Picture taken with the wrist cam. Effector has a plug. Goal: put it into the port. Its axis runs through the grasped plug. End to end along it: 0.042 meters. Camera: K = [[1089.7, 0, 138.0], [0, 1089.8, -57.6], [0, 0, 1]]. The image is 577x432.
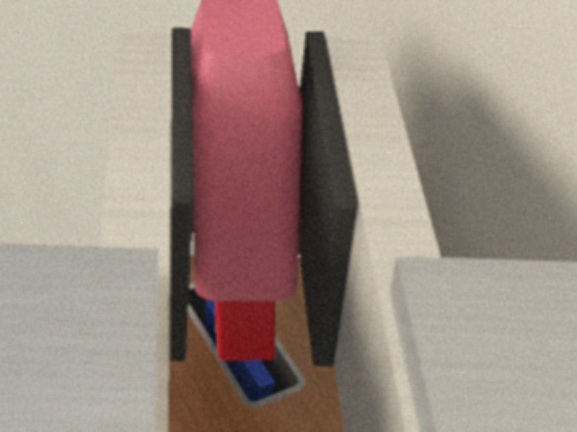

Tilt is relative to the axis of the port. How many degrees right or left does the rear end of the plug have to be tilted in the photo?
5° right.
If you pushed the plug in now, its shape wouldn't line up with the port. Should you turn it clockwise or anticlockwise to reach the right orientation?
Turn it anticlockwise.
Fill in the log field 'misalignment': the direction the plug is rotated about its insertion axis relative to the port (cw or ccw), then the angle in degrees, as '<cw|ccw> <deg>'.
cw 27
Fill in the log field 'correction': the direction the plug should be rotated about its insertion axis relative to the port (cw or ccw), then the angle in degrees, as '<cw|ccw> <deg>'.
ccw 27
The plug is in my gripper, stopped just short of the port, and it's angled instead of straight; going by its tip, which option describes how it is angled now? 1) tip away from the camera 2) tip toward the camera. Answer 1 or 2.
2
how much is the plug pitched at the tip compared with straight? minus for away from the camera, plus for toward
+8°
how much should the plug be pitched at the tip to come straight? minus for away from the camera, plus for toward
-8°
